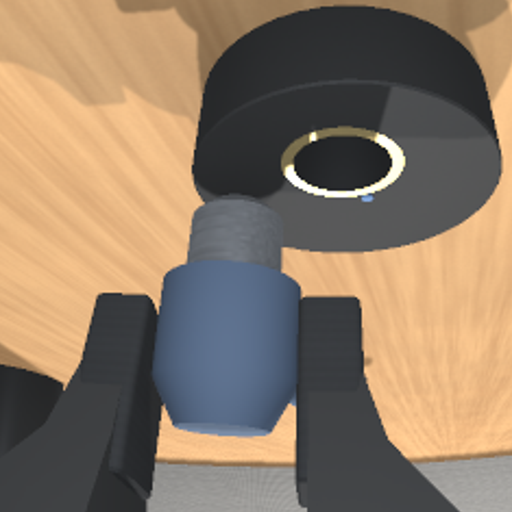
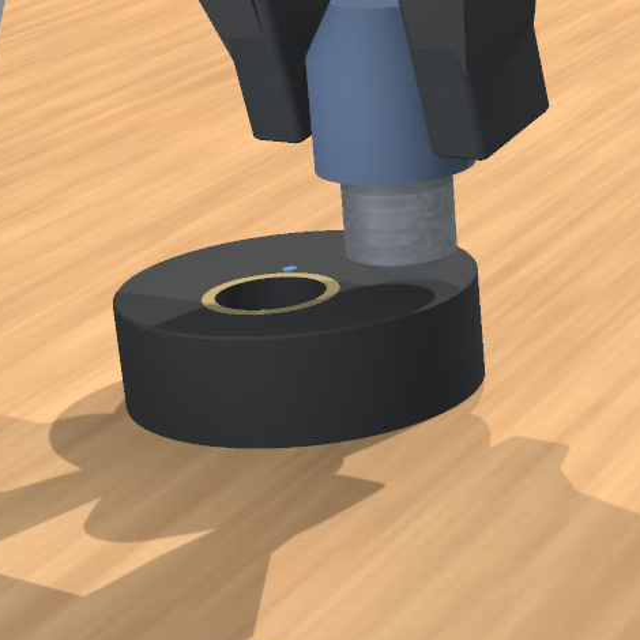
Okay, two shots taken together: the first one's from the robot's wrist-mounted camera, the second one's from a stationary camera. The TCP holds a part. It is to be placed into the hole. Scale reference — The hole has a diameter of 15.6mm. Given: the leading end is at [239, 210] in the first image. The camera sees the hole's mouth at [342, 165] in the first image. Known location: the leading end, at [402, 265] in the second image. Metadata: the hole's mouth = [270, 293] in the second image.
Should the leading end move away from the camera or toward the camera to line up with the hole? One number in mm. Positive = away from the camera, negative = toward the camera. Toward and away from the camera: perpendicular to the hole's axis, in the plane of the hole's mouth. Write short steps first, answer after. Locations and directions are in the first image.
The first image: leading end at [239, 210], hole at [342, 165]
The second image: leading end at [402, 265], hole at [270, 293]
Let g be the gap along the axis, d the offset away from the first image's camera, and s the offset to the right in the first image
s ≈ -16.4 mm
In the first image it looks 7.0 mm out along the axis: 0.83 g + 0.56 d + 0.06 s = 7.0
In the second image it looks 18.1 mm across the axis (right is positive): 0.71 d - 0.7 s = 18.1
Solving: g = 3.3 mm, d = 9.3 mm
Final answer: -9.3
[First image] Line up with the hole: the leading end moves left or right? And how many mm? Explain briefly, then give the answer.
Leading end at [239, 210], hole at [342, 165]
Gap along the axis ≈ 3.4 mm
Pushed straight in, it lands at [240, 193]
Its miss has a component of 101.3 px left
Scale that way ≈ 6.19 px/mm
Offset = 101.3 / 6.19 = 16.4 mm
Final answer: right, 16.4 mm
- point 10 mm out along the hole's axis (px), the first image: [344, 221]
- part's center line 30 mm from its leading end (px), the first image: [224, 390]
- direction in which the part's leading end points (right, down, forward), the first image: [0.02, -0.88, 0.47]
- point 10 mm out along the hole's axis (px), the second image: [263, 222]
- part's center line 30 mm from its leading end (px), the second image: [387, 44]
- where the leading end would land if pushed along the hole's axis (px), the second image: [404, 290]
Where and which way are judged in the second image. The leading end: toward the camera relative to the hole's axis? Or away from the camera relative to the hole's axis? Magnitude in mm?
toward, 4.6 mm
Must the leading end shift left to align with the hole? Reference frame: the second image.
yes
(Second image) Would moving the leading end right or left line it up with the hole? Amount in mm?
left, 18.3 mm
